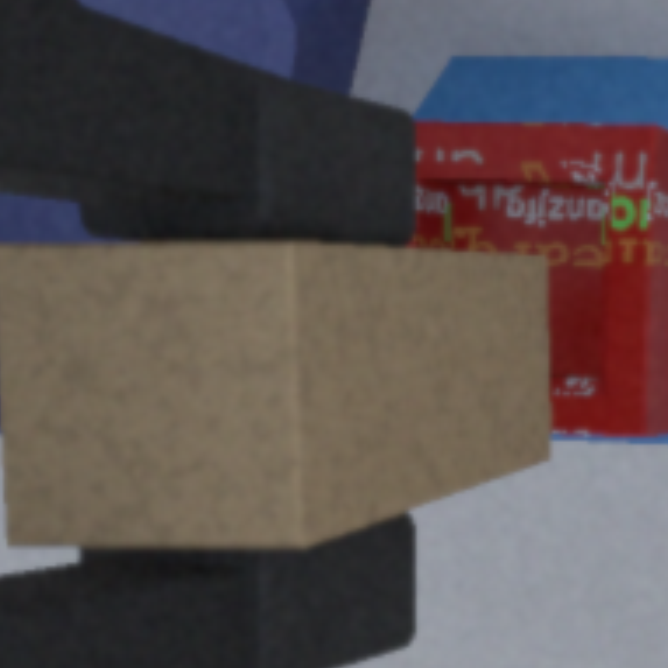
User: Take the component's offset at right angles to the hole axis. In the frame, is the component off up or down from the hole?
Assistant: down

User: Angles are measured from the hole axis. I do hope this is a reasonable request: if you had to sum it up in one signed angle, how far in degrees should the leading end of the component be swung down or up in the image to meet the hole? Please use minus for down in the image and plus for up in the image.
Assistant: -3.1°

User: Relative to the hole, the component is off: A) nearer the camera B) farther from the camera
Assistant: A

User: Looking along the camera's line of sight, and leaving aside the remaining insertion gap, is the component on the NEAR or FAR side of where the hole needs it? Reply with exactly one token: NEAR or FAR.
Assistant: NEAR

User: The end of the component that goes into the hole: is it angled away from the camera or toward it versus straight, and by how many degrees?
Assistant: Away from the camera, 5.1°

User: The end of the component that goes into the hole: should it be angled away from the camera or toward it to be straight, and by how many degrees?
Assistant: Toward the camera, 5.1°

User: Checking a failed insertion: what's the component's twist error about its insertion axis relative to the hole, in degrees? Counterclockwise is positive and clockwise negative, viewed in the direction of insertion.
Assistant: 1.9°
